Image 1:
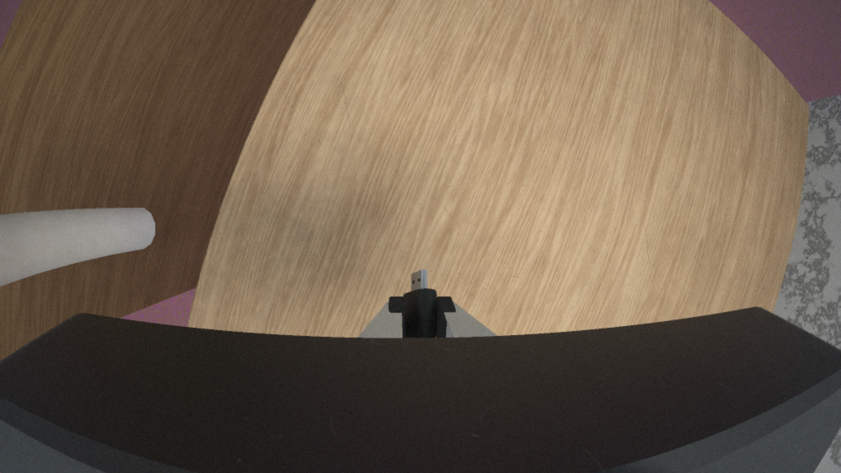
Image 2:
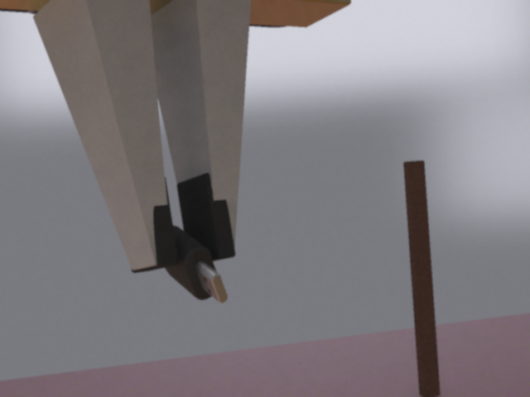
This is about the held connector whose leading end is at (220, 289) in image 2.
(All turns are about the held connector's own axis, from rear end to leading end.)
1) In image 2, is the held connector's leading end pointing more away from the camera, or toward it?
Toward
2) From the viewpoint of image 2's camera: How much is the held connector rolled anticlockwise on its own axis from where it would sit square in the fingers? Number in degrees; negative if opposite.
29
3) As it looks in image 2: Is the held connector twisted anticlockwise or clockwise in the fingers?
Anticlockwise
